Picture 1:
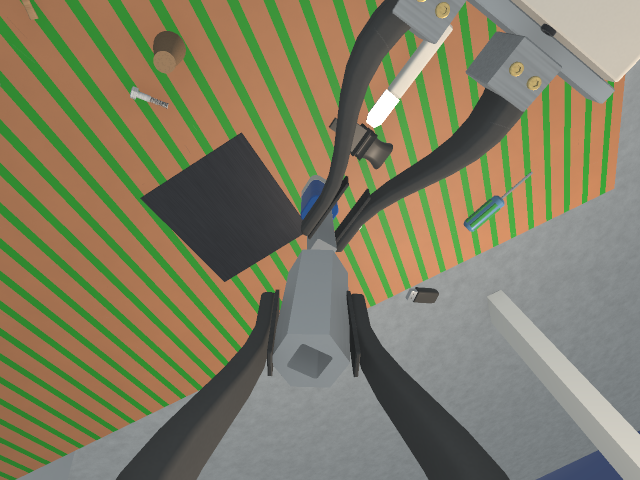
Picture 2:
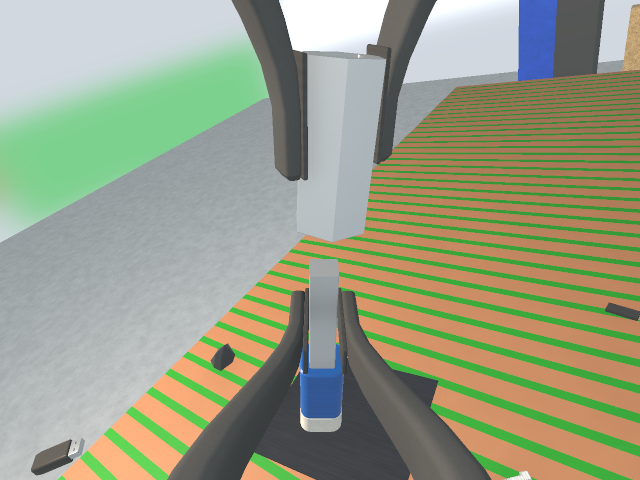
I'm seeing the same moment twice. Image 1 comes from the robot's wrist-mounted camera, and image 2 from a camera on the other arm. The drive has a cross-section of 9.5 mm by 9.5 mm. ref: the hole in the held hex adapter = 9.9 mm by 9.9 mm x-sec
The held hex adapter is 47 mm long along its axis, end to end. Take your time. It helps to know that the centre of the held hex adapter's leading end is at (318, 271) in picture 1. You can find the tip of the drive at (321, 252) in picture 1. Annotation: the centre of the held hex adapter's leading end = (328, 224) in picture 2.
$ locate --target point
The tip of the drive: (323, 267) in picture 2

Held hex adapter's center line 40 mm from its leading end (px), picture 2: (340, 85)
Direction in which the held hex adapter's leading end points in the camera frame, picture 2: [-0.06, 0.87, 0.48]
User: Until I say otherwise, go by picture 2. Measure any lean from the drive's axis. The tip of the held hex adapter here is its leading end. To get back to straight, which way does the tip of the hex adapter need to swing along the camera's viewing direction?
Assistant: Away from the camera
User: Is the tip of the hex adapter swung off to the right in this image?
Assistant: No.
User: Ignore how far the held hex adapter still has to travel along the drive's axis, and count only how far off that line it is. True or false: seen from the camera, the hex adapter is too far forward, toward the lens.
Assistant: False
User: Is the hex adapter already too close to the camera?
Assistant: No
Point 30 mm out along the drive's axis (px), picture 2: (325, 181)
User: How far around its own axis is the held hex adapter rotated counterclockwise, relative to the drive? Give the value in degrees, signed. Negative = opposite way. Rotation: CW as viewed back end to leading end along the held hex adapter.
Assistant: 3
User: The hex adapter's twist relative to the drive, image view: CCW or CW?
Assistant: CCW
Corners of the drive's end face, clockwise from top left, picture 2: (309, 259), (337, 259), (339, 276), (308, 276)
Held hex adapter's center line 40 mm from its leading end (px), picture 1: (311, 344)
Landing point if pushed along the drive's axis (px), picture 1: (317, 253)
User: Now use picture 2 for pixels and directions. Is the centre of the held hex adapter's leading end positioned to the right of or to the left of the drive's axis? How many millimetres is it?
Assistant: Right, 1 mm
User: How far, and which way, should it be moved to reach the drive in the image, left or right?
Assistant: 1 mm left
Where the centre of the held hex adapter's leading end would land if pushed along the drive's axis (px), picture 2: (327, 265)
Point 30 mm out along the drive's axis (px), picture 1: (324, 292)
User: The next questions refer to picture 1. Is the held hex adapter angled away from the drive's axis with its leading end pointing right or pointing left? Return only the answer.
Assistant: Right
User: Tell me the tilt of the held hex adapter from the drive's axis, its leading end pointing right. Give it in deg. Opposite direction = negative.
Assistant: 4
